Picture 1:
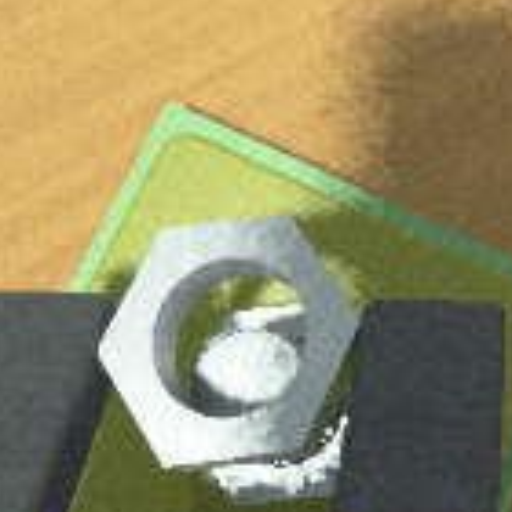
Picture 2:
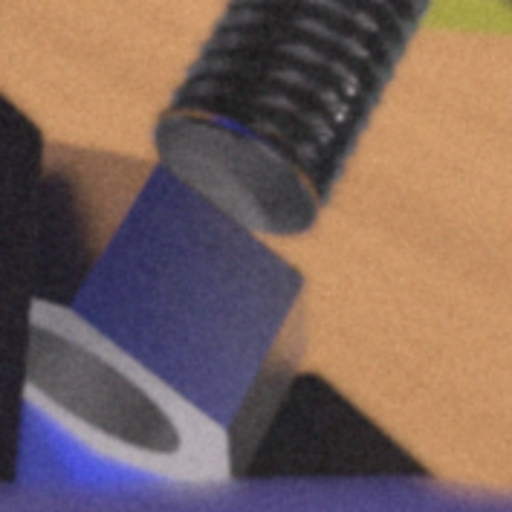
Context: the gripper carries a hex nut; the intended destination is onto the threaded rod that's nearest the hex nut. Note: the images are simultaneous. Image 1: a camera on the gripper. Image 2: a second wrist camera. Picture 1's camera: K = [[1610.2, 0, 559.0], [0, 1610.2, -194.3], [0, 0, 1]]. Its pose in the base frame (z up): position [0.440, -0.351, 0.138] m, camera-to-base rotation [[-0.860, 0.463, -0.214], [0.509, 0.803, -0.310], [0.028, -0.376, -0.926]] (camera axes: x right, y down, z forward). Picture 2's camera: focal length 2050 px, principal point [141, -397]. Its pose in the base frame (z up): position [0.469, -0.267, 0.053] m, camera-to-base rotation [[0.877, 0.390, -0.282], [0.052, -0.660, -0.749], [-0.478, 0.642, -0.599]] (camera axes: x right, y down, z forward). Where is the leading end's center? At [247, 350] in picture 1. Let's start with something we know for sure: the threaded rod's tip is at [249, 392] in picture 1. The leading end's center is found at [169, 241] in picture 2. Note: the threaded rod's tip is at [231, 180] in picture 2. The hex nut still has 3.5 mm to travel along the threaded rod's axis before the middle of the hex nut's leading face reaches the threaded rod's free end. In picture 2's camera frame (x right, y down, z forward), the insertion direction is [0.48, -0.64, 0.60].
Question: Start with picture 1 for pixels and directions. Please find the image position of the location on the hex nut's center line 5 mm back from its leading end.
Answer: [237, 342]
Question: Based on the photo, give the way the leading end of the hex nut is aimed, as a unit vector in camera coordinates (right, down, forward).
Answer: [-0.02, 0.42, 0.91]
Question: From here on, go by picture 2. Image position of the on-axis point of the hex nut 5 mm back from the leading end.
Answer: [120, 325]
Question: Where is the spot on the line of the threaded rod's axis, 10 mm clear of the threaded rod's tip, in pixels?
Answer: [137, 348]
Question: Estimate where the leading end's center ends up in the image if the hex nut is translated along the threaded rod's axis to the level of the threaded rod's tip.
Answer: [200, 186]
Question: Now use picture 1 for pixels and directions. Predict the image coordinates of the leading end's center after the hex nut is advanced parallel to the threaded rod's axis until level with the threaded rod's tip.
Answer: [254, 352]
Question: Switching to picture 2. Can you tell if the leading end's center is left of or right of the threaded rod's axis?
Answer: Left
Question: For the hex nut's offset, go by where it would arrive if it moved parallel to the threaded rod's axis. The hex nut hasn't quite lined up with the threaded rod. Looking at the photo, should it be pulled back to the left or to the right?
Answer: It should be pulled back to the right.
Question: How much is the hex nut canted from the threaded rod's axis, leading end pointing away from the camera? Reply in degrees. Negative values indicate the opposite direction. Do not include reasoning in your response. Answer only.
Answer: -2.8
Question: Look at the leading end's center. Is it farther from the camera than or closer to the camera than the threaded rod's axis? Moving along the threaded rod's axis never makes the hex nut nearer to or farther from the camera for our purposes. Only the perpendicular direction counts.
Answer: Farther
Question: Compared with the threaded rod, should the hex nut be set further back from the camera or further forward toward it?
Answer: Further forward
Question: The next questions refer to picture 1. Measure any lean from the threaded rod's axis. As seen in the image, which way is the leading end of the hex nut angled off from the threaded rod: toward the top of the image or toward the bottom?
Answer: bottom
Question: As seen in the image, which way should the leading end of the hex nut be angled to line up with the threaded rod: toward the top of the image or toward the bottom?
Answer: top
